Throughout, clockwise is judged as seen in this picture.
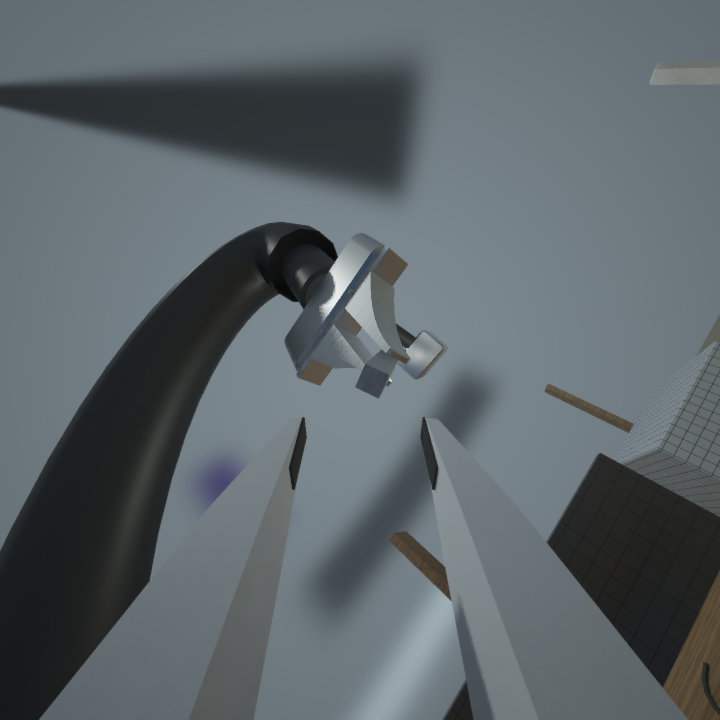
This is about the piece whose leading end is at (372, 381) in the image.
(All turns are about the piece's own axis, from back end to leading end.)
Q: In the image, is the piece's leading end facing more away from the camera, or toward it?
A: Toward
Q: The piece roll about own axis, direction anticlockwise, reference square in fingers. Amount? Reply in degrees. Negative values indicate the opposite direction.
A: 13.1
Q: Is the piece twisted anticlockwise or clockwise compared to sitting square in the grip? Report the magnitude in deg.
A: Anticlockwise, 13.1 deg
